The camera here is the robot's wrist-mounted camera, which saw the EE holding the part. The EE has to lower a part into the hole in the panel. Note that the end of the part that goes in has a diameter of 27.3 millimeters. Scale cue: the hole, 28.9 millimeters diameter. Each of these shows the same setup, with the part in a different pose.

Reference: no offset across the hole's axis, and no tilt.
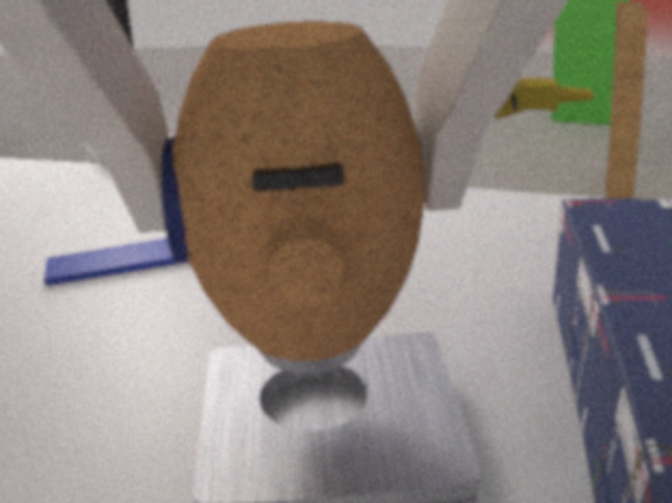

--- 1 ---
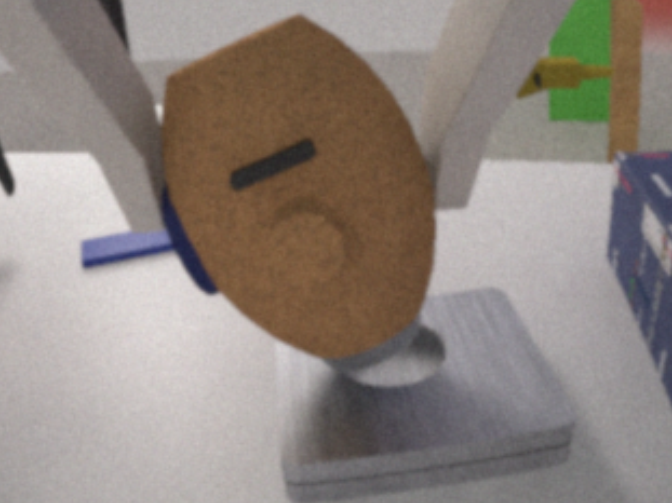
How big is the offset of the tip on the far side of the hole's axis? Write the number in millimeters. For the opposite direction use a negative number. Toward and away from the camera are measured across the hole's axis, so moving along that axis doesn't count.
-3.9
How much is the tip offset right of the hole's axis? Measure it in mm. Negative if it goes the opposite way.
-4.7
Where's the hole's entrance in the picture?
(390, 350)
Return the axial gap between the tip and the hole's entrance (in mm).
6.9 mm

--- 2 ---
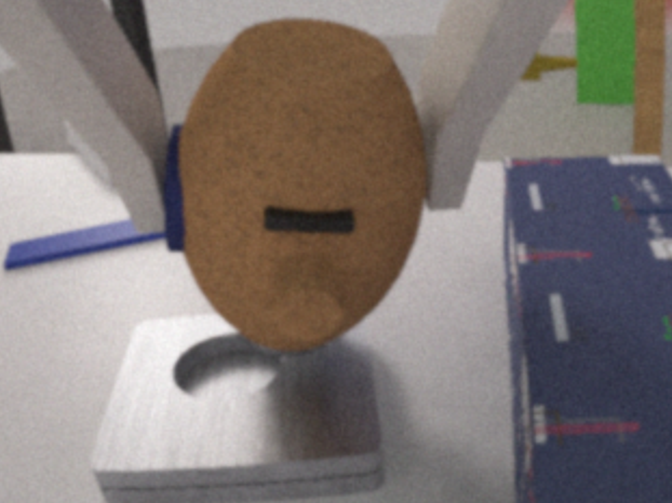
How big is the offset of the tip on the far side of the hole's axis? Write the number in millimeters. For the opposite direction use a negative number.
7.1
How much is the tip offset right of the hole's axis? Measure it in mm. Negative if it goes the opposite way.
17.7
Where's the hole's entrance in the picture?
(226, 364)
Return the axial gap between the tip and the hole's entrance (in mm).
5.8 mm

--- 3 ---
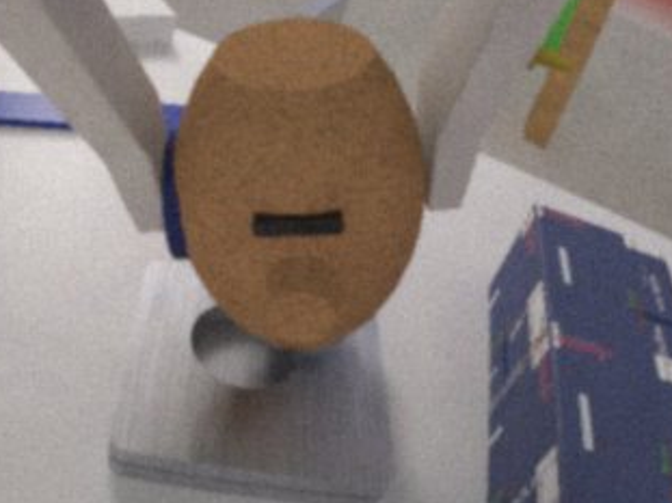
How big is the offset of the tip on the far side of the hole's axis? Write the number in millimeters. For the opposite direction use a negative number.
12.3
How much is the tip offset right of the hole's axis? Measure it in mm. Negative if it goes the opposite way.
12.3
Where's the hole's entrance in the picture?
(246, 343)
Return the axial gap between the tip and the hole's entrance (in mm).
3.8 mm
